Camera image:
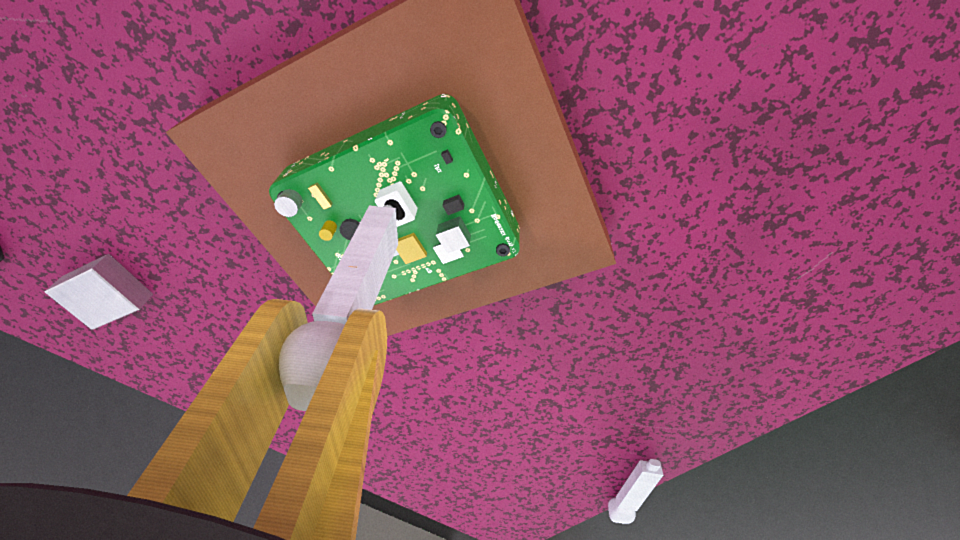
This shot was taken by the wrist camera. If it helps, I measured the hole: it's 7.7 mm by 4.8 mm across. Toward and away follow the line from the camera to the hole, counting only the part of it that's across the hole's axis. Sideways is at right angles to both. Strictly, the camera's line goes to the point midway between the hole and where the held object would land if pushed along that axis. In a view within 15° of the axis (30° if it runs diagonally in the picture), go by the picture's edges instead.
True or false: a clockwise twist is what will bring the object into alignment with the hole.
False

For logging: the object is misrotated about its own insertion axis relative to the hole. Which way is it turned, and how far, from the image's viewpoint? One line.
clockwise 28 degrees

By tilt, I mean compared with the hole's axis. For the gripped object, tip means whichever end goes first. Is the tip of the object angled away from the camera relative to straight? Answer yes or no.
no

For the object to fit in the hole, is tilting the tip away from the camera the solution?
Yes

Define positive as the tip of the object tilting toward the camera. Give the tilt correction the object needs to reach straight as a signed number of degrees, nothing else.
-3

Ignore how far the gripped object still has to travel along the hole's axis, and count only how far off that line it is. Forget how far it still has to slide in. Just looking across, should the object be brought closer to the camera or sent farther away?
farther away

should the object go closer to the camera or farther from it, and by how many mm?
farther from the camera, 4 mm

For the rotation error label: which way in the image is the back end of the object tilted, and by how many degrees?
Left, 2°

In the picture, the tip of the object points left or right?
right
